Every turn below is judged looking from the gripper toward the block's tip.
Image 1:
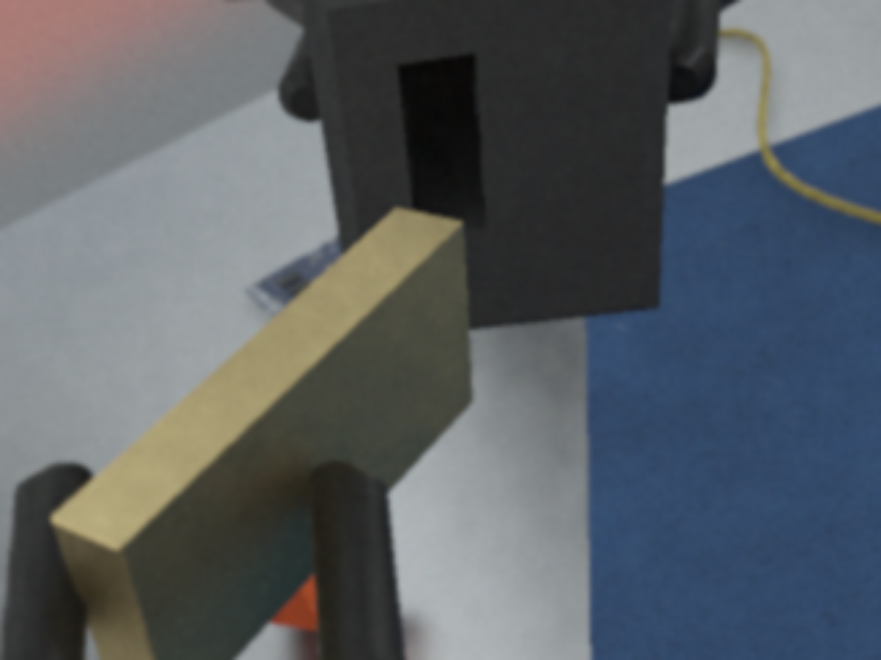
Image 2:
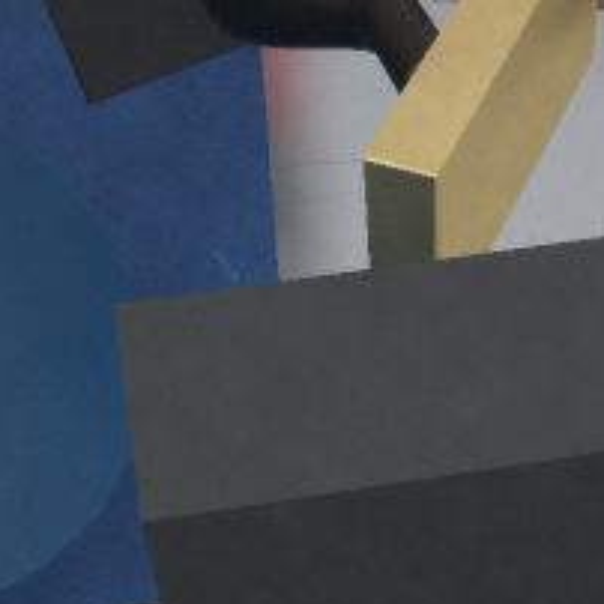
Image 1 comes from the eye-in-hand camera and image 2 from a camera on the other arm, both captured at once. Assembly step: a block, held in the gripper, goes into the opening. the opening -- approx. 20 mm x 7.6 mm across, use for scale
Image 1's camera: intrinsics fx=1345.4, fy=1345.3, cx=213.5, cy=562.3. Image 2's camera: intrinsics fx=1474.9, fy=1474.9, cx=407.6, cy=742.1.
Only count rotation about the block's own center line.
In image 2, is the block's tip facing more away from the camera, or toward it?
toward

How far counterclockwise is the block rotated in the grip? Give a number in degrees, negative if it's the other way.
13
